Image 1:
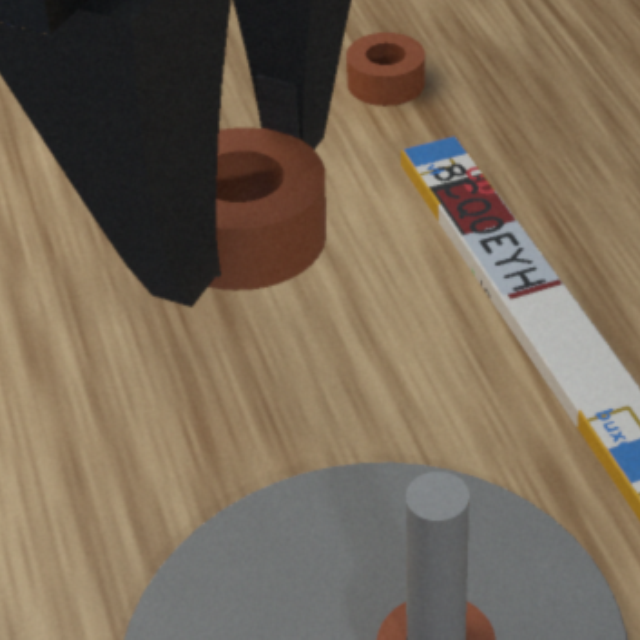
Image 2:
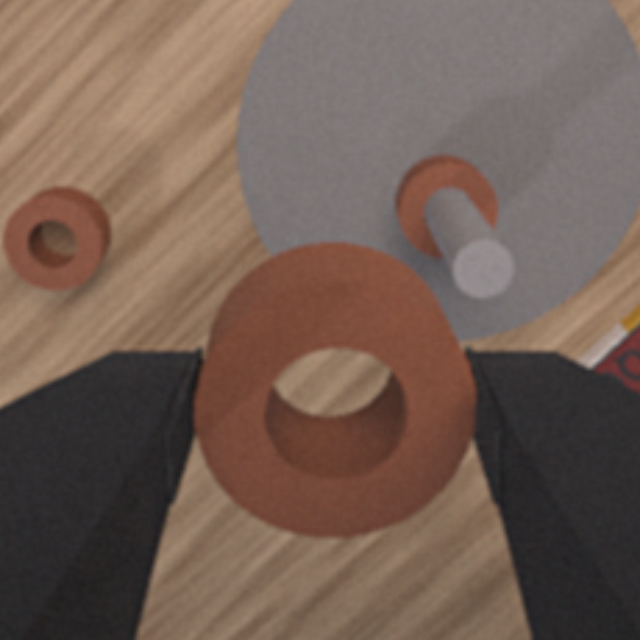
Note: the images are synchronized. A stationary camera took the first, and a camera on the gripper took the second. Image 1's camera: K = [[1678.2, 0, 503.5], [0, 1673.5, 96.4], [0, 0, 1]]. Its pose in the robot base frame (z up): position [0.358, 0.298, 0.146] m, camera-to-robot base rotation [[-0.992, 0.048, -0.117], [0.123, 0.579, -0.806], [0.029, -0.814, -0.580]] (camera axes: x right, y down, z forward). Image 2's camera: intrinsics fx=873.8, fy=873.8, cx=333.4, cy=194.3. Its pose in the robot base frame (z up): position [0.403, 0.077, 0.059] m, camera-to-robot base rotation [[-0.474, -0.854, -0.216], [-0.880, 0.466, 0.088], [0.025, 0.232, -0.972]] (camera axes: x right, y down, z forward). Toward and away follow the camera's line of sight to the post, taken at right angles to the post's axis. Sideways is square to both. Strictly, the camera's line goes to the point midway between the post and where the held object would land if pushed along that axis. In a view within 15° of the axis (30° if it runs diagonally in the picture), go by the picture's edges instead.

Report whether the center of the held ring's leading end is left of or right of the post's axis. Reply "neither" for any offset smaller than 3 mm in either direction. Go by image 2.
Left
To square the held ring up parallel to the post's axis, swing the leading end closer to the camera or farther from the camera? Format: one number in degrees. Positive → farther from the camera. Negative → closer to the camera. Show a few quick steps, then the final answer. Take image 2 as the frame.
Leading end at (330, 358)
10 mm back along its center line: (335, 404)
If it were straight, that would be at (332, 403)
The difference has a component of 2.2 px farther from the camera
At about 9.87 px/mm, that's 2.2 / 9.87 = 0.2 mm
Its rear end leans asin(0.2 / 10) = 1° that way, so its leading end points closer to the camera
So: 1
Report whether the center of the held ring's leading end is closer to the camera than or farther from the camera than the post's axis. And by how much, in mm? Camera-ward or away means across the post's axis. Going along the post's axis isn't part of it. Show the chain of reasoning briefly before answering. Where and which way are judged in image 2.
Image 2: leading end at (330, 358), post at (483, 269)
Image 1: leading end at (243, 237), post at (437, 495)
Let g be the gap along the axis, d the offset away from image 2's camera, and s the offset to the right in image 2
s ≈ -24.4 mm
In image 2 it looks 0.0 mm out along the axis: 0.36 g + 0.92 d + 0.17 s = 0.0
In image 1 it looks 39.3 mm out along the axis: 0.66 g - 0.02 d + 0.75 s = 39.3
Solving: g = 86.4 mm, d = -29.3 mm
So: Closer, 29.3 mm
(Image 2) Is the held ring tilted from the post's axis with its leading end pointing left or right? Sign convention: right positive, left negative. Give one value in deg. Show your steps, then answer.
Leading end at (330, 358)
10 mm back along its center line: (335, 404)
If it were straight, that would be at (332, 403)
The difference has a component of 2.5 px right
At about 10.6 px/mm, that's 2.5 / 10.6 = 0.2 mm
Its rear end leans asin(0.2 / 10) = 1° that way, so its leading end points left
So: -1
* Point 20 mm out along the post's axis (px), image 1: (438, 425)
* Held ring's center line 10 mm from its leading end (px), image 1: (241, 187)
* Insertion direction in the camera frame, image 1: [-0.03, 0.81, 0.58]
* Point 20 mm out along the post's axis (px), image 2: (504, 303)
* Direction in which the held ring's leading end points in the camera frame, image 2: [-0.06, -0.24, 0.97]
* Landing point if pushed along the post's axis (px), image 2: (320, 179)
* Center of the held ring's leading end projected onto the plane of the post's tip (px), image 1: (271, 593)
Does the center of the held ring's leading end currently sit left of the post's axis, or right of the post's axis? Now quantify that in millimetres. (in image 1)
Left, 32.3 mm
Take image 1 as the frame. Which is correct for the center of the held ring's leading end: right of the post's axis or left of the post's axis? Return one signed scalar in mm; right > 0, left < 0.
-32.3
